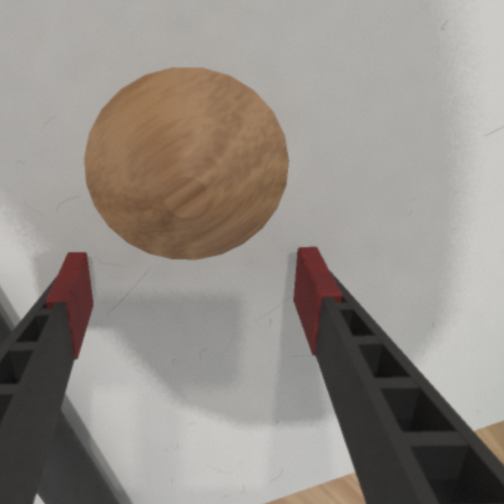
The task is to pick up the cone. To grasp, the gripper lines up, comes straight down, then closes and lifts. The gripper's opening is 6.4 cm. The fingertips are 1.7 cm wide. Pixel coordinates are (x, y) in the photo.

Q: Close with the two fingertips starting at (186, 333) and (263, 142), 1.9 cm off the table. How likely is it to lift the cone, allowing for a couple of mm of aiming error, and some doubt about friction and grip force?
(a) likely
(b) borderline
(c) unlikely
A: c
